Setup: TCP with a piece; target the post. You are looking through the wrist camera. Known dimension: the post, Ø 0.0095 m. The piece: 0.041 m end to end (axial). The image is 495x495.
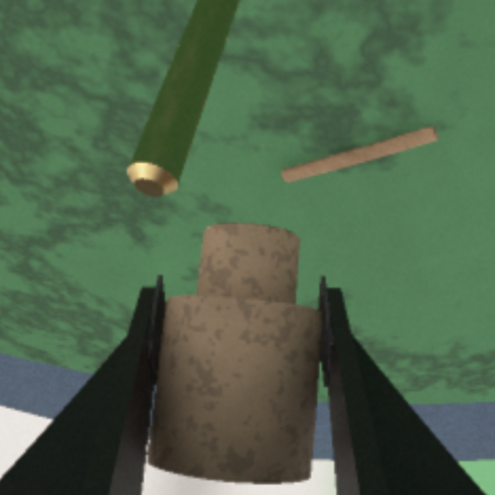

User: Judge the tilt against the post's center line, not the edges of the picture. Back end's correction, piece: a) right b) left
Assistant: b

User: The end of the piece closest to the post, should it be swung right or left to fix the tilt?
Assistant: It should be swung right.

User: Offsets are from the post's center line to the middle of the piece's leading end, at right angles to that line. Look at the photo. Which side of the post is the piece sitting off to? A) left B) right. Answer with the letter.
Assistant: B

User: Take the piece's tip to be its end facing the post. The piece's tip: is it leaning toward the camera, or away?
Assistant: toward
